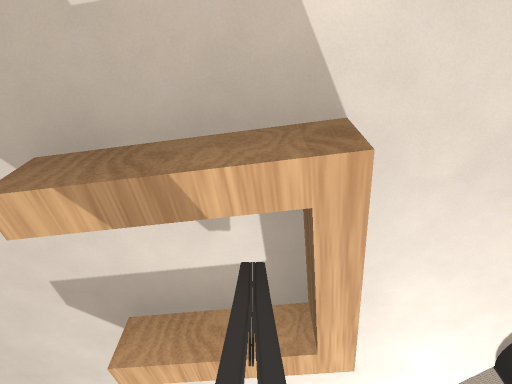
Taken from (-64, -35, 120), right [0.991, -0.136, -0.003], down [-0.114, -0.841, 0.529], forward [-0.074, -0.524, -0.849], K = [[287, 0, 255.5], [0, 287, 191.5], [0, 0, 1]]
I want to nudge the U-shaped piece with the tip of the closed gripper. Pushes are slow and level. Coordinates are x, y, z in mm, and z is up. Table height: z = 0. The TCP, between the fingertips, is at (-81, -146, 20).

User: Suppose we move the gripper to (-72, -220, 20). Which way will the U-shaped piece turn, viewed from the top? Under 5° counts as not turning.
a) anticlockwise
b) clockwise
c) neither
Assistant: c

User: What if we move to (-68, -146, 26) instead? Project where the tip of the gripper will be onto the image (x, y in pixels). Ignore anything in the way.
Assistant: (278, 283)

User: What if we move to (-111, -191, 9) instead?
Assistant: (214, 316)

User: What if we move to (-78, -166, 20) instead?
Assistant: (263, 302)

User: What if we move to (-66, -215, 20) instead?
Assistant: (292, 350)

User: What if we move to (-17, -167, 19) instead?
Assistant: (378, 291)
